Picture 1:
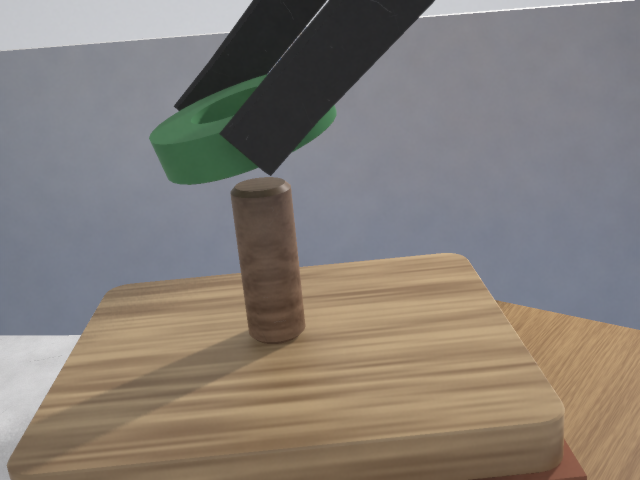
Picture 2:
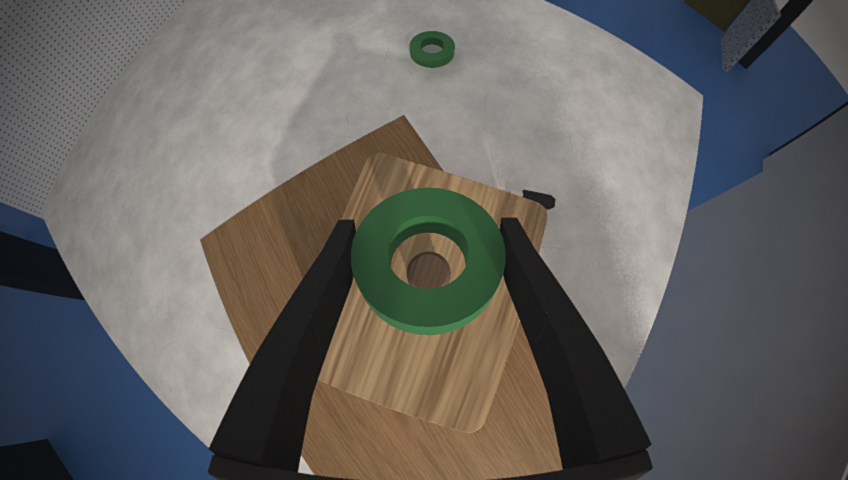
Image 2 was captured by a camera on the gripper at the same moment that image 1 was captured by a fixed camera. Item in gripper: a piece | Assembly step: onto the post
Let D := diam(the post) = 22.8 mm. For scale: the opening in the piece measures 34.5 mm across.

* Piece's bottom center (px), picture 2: [428, 265]
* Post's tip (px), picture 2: [428, 272]

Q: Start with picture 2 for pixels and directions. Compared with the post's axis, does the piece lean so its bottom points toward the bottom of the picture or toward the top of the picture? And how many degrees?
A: Down, 15°

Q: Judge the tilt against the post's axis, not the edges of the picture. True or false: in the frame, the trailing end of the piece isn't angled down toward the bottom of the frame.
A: True
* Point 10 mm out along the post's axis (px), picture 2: [428, 269]
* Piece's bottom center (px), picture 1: [251, 142]

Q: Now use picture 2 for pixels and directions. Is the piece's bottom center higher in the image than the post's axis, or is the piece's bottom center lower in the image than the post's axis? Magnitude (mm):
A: Higher, 1 mm
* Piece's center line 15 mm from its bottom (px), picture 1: [236, 104]

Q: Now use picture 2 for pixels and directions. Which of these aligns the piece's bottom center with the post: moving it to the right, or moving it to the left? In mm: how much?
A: 0 mm
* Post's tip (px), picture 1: [260, 183]
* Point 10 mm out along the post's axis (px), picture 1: [256, 157]
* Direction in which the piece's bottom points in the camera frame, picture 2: [0.02, 0.48, 0.88]
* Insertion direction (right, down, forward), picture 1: [0.09, 0.94, 0.33]
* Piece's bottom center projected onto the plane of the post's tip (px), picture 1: [256, 184]
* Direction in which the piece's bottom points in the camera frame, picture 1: [0.33, 0.86, 0.40]
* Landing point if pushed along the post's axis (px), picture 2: [428, 270]
